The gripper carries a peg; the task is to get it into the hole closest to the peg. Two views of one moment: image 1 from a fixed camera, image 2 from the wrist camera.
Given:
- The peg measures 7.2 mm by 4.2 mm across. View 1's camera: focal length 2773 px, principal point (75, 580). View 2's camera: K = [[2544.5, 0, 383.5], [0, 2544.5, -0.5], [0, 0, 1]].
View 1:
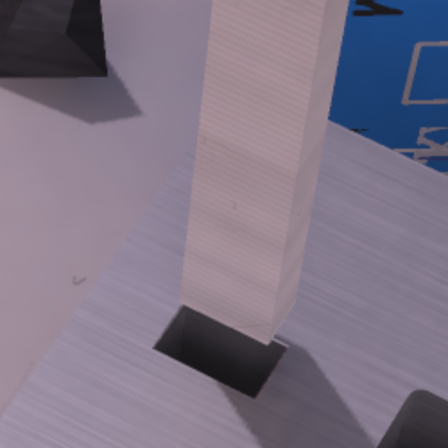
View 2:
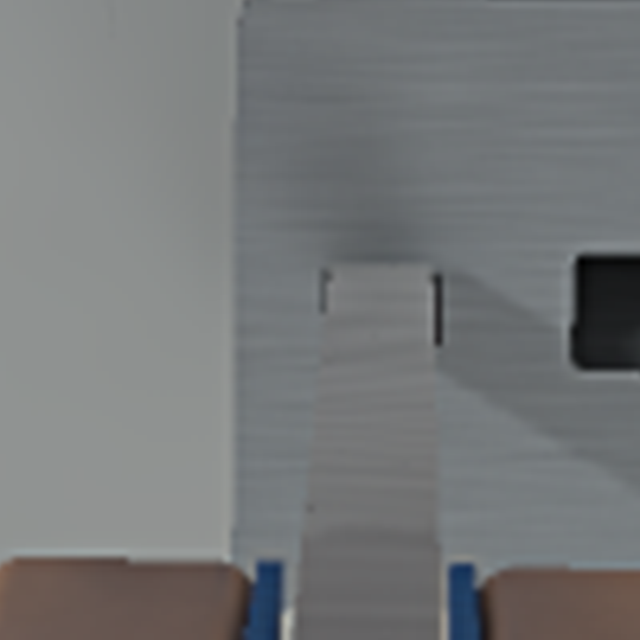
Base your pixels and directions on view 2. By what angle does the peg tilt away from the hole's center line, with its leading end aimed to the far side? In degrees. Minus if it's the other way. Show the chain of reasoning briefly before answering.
If it were straight, the peg would be seen about 17° from end-on
It's seen about 19° from end-on
Its back end leans 19 - 17 = 2° to the far side, so its leading end points to the near side
=> -2

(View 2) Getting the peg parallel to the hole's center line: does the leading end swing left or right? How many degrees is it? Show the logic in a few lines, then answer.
Leading end at (380, 293)
50 mm back along its center line: (368, 614)
If it were straight, that would be at (376, 590)
The difference has a component of 7.0 px left
At about 19.8 px/mm, that's 7.0 / 19.8 = 0.4 mm
Its back end leans asin(0.4 / 50) = 0° that way
=> 0°

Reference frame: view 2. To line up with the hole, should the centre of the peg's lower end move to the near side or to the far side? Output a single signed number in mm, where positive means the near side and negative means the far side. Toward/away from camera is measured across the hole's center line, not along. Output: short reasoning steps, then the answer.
View 2: leading end at (380, 293), hole at (381, 308)
View 1: leading end at (237, 302), hole at (220, 347)
Let g be the gap along the axis, d the offset away from view 2's camera, and s the offset to the right in view 2
s ≈ -0.1 mm
In view 2 it looks -1.0 mm out along the axis: 0.3 g + 0.95 d = -1.0
In view 1 it looks 3.3 mm out along the axis: 0.56 g - 0.78 d - 0.28 s = 3.3
Solving: g = 3.0 mm, d = -2.0 mm
=> -2.0

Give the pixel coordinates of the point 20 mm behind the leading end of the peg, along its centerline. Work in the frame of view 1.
(261, 132)

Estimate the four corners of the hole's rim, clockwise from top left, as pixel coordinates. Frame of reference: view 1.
(188, 297), (287, 346), (254, 397), (154, 347)

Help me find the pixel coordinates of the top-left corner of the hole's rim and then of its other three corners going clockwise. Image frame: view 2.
(324, 272), (440, 274), (438, 343), (323, 341)

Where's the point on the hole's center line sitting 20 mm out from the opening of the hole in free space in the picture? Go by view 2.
(380, 404)

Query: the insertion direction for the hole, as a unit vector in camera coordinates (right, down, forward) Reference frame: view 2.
[0.00, -0.19, 0.98]

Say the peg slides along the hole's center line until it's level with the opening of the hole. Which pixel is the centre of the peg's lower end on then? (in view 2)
(381, 280)

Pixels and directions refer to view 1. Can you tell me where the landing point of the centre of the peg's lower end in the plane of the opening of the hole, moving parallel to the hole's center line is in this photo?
(232, 326)
